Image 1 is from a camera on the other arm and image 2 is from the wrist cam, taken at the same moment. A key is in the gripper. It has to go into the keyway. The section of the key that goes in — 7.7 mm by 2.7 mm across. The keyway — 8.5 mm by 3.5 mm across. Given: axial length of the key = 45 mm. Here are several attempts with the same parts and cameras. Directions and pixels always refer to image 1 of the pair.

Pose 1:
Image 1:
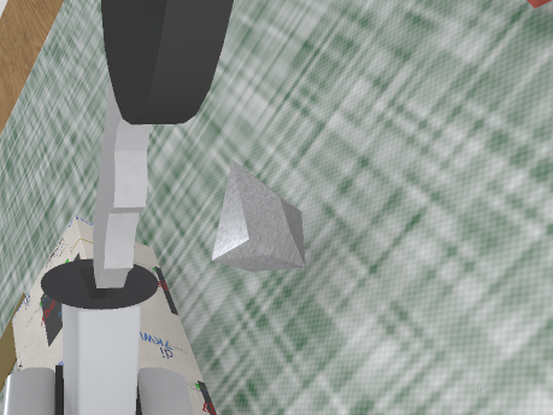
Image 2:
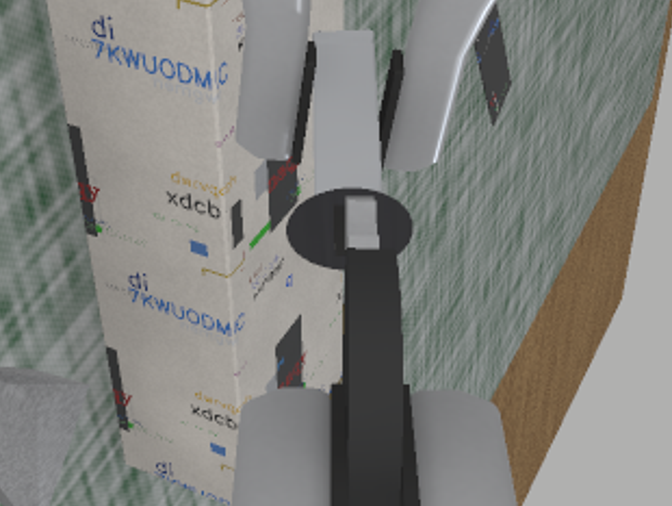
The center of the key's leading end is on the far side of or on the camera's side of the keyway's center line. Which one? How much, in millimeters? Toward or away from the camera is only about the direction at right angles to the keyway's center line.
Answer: 9.3 mm to the camera's side
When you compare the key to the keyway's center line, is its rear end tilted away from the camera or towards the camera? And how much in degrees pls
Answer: 20.9° towards
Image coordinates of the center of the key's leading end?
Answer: (108, 279)
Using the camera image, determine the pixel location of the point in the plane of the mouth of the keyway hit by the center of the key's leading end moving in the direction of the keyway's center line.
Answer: (107, 320)

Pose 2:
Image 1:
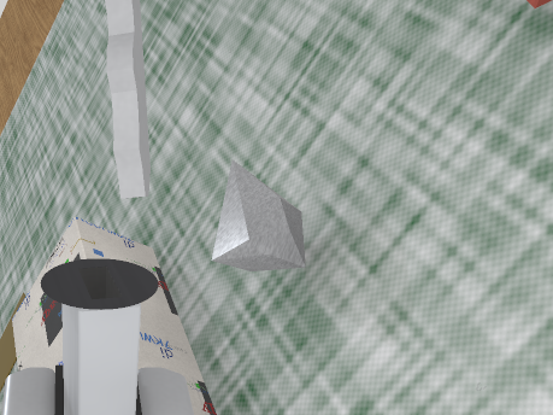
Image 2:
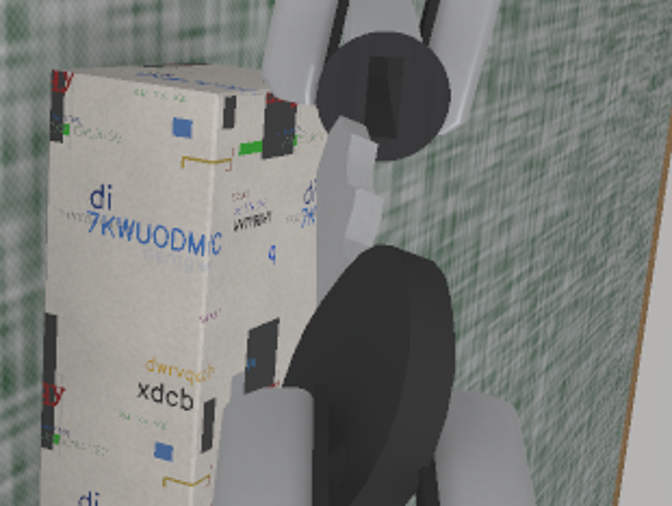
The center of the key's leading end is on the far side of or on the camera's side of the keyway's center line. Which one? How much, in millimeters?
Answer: 1.1 mm to the far side
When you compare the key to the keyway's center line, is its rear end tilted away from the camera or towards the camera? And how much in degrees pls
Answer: 19.5° away
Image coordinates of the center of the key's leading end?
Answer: (134, 197)
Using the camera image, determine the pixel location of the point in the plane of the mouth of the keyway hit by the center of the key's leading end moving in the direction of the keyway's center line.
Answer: (131, 279)

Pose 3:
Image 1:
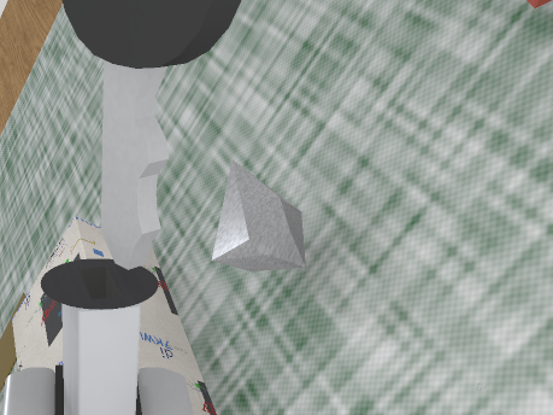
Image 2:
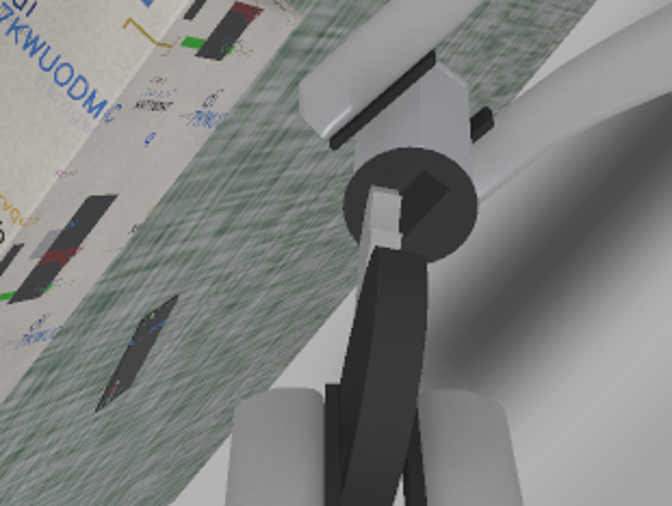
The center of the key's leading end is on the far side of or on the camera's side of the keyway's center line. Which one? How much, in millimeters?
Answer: 0.8 mm to the far side
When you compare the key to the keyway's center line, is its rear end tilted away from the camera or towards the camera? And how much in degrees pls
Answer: 0.0°
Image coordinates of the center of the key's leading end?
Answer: (130, 263)
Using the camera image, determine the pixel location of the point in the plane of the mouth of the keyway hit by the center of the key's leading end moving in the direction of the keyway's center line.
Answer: (129, 280)

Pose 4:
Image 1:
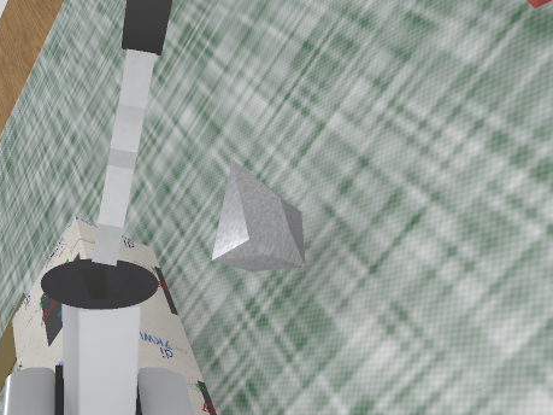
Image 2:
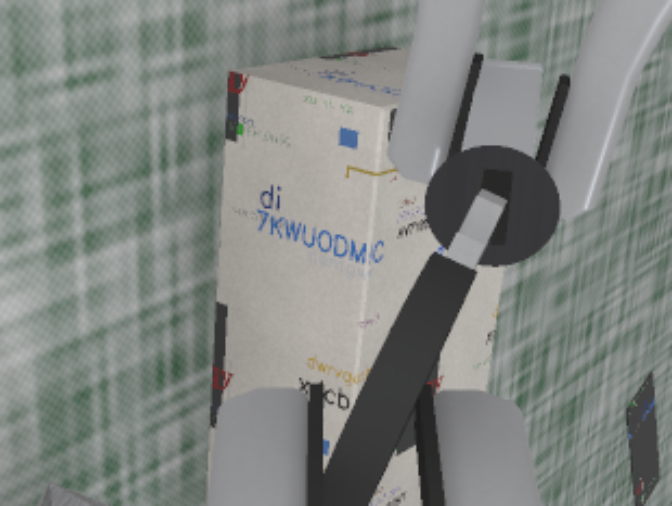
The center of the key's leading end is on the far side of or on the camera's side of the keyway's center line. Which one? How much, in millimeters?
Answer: 2.3 mm to the camera's side
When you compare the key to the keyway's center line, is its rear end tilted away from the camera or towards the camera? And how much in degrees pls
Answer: 4.5° away
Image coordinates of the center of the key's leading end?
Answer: (104, 260)
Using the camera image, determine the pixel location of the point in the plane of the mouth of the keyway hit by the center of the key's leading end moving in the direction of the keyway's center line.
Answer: (104, 291)

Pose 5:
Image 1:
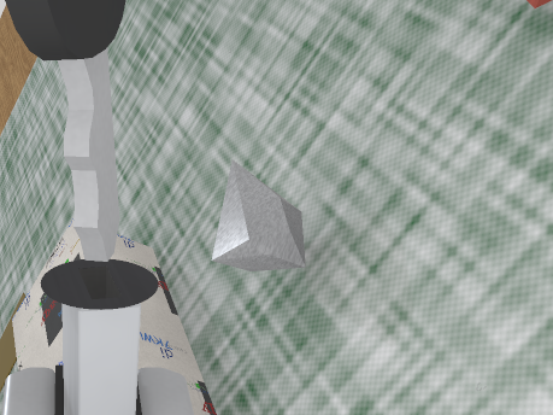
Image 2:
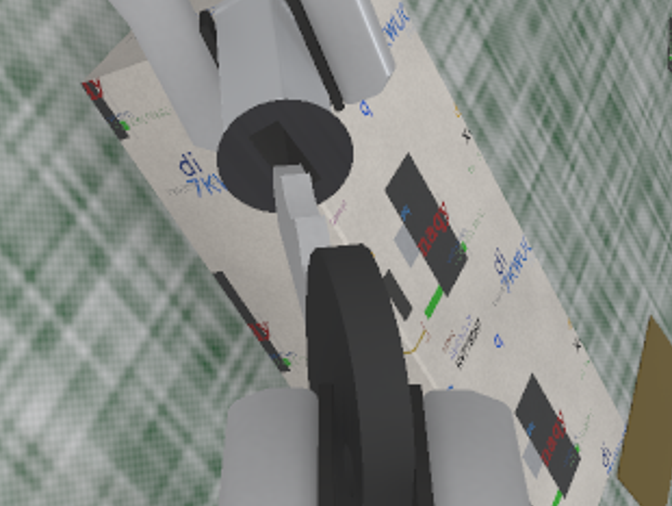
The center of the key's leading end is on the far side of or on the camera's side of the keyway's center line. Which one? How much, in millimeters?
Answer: 0.4 mm to the camera's side
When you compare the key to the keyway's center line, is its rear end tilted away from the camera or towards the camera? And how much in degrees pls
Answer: 1.6° towards
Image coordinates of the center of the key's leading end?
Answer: (99, 256)
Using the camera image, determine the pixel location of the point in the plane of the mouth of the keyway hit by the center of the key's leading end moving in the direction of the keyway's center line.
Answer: (99, 283)

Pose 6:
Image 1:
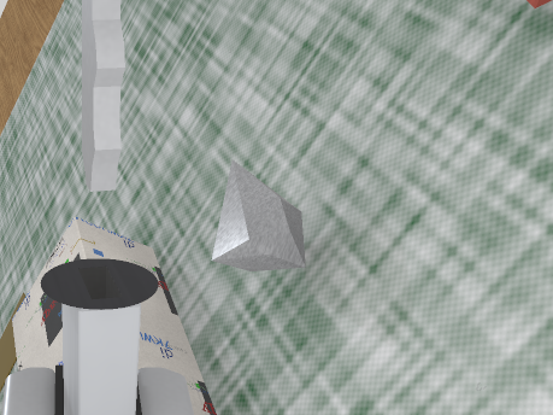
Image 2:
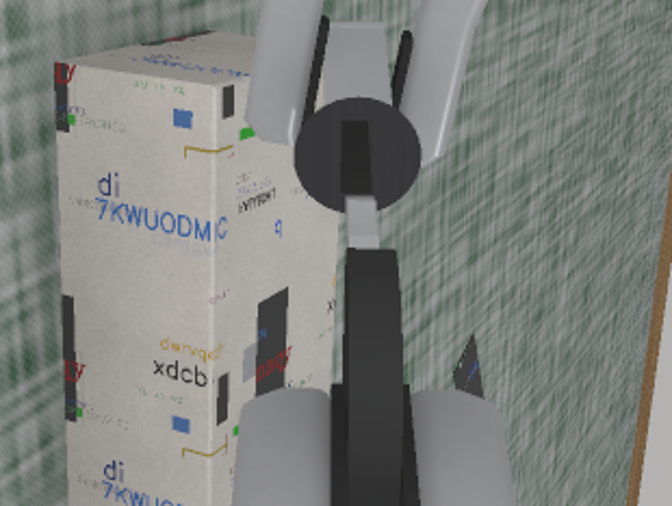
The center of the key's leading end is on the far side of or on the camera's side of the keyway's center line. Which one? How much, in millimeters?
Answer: 0.0 mm
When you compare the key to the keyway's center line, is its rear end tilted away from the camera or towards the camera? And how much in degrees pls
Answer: 0.0°
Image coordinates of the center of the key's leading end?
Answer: (100, 187)
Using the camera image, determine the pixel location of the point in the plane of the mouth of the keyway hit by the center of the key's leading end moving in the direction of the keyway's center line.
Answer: (99, 282)
